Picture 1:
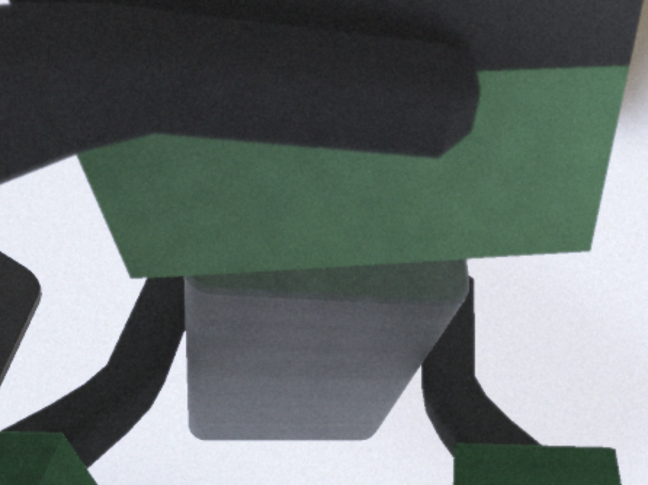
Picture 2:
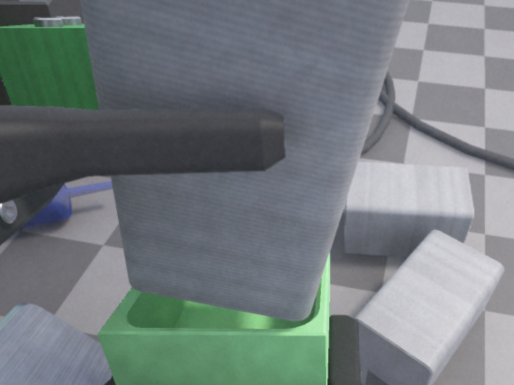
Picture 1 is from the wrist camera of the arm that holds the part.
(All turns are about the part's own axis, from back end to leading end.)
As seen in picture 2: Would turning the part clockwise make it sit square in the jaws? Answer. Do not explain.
No
